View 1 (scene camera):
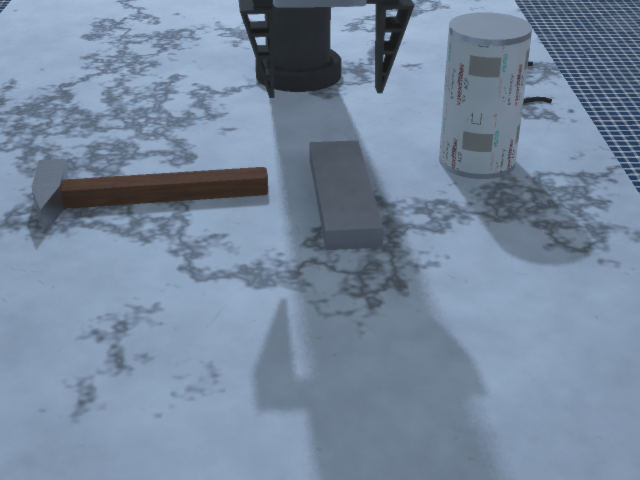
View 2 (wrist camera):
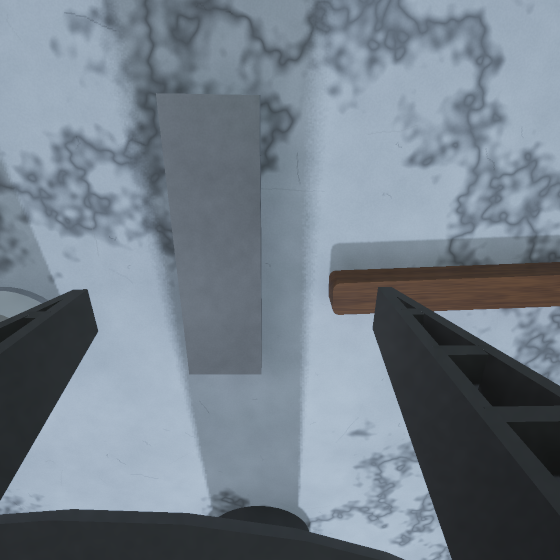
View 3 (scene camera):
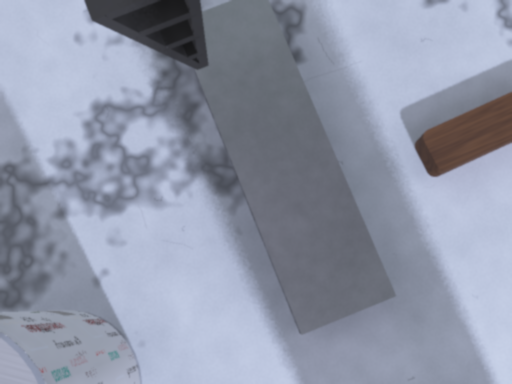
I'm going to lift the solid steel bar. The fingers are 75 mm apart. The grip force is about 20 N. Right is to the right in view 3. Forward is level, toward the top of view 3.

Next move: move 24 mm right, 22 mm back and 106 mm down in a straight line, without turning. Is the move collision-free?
No.
